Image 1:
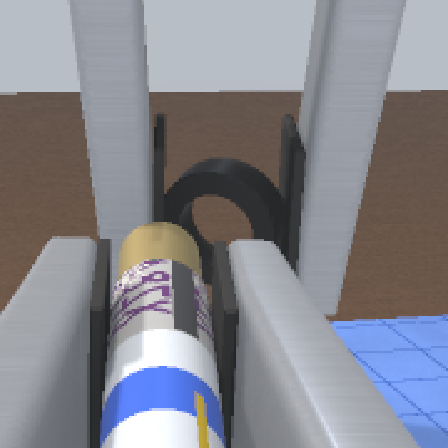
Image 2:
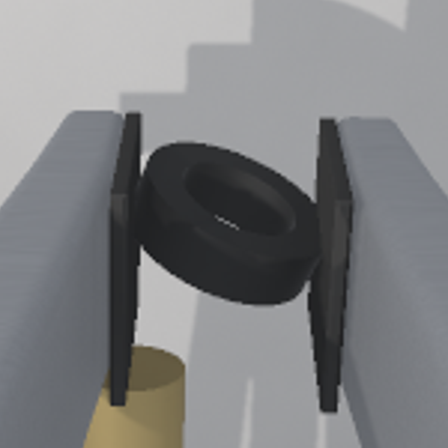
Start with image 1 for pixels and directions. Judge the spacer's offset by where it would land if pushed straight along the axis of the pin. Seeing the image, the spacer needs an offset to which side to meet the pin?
The left
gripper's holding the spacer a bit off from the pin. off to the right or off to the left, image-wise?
to the right
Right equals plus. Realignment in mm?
-9.3 mm
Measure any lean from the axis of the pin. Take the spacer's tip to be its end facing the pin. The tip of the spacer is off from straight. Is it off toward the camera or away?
away
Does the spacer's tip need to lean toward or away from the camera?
It needs to lean toward the camera.
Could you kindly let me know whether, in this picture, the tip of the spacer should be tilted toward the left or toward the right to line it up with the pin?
The tip should be tilted toward the right.
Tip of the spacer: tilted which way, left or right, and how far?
22.8° to the left
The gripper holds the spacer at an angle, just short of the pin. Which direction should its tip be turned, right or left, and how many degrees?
Right, 22.8 degrees
